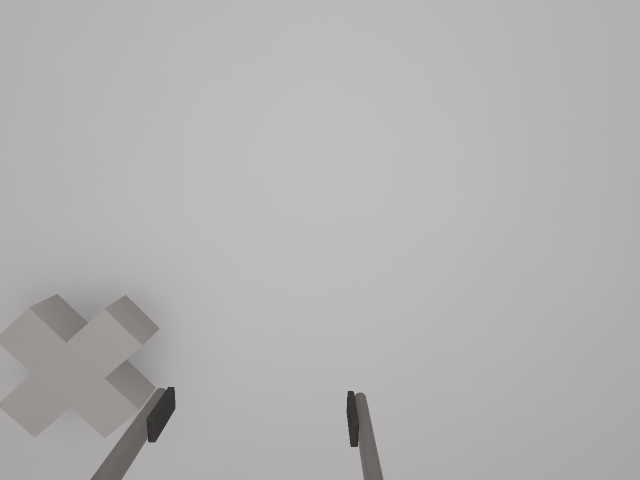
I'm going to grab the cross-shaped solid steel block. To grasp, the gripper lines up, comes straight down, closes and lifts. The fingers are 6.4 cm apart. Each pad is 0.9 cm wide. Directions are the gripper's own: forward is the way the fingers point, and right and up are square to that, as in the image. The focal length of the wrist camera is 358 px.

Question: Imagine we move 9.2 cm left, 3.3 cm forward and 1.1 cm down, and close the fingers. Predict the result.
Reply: It's held firmly, and lifts cleanly.

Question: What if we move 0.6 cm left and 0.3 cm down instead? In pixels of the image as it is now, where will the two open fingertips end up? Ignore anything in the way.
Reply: (158, 403) and (329, 407)

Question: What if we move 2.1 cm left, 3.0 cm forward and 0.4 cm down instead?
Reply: (156, 362) and (296, 366)
